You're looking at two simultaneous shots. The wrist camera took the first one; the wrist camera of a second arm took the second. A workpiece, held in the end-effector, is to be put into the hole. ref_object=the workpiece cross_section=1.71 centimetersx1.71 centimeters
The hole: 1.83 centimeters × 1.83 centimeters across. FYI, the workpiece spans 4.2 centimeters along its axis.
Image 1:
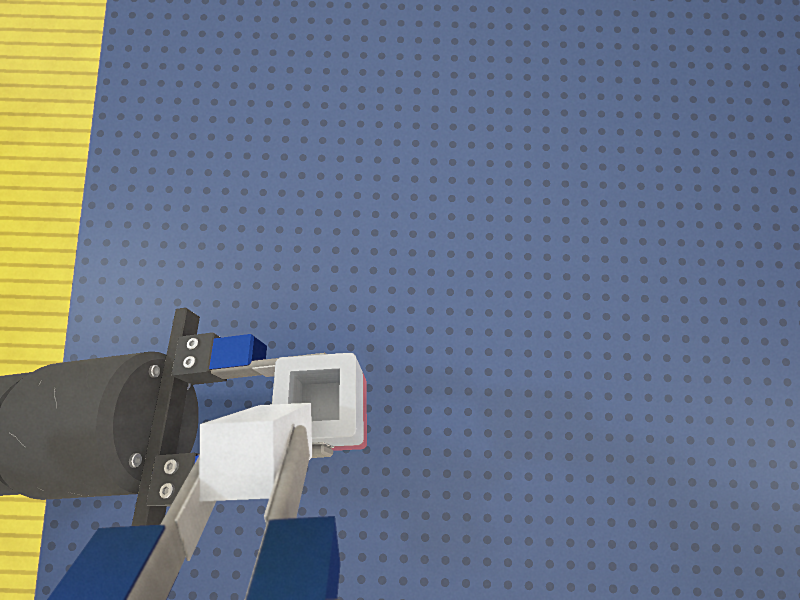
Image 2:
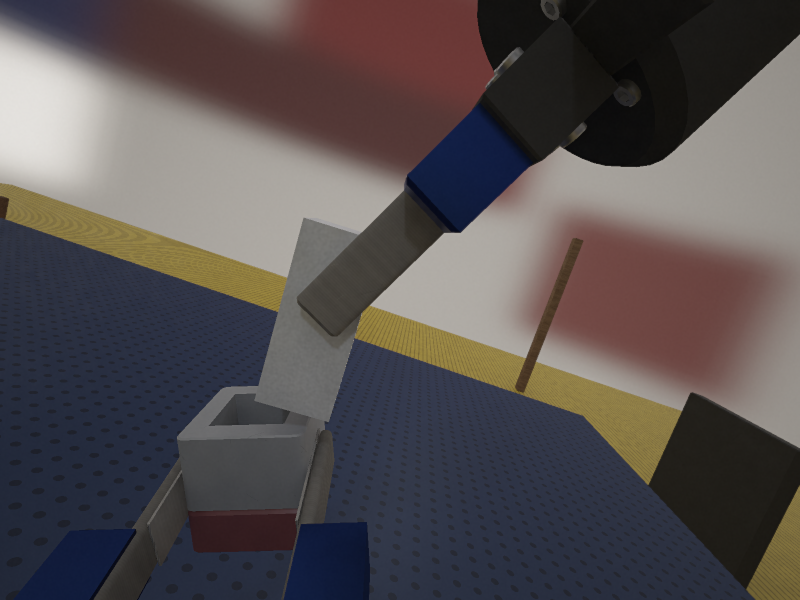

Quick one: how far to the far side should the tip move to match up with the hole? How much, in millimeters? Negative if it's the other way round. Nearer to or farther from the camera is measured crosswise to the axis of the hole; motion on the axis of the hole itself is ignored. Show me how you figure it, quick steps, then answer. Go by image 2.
Image 2: tip at [299, 396], hole at [257, 407]
Image 1: tip at [285, 430], hole at [313, 394]
Let g be the gap along the axis, d the offset away from image 2's camera, and s the offset to the right in image 2
s ≈ 10.4 mm
In image 2 it looks 1.0 mm out along the axis: 0.91 g + 0.41 d - 0.02 s = 1.0
In image 1 it looks -14.2 mm across the axis (right is positive): 0.9 d - 0.44 s = -14.2
Solving: g = 6.1 mm, d = -10.7 mm
Final answer: 10.7

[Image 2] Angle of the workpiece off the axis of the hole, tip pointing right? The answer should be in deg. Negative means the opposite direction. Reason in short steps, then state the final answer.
Tip at [299, 396]
30 mm back along its center line: [333, 278]
If it were straight, that would be at [289, 273]
The difference has a component of 42.4 px right
At about 4.42 px/mm, that's 42.4 / 4.42 = 9.6 mm
Its tail end leans asin(9.6 / 30) = 19° that way, so its tip points left
Final answer: -19

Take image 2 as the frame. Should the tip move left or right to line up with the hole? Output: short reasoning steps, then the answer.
Tip at [299, 396], hole at [257, 407]
Gap along the axis ≈ 6.2 mm
Pushed straight in, it lands at [301, 419]
Its miss has a component of 42.7 px right
Scale that way ≈ 4.11 px/mm
Offset = 42.7 / 4.11 = 10.4 mm
Final answer: left
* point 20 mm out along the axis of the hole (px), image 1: [298, 378]
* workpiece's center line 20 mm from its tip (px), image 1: [266, 442]
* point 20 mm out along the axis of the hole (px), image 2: [250, 334]
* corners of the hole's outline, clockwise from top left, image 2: [235, 394], [299, 392], [284, 423], [208, 425]
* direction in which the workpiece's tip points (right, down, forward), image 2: [-0.30, 0.94, 0.17]
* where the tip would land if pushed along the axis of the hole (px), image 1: [290, 434]

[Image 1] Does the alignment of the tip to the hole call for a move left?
no

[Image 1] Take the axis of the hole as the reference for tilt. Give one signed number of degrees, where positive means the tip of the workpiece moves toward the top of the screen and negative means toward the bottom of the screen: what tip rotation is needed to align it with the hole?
-19

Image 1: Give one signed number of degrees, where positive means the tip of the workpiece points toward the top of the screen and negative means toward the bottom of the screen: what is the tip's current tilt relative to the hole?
19
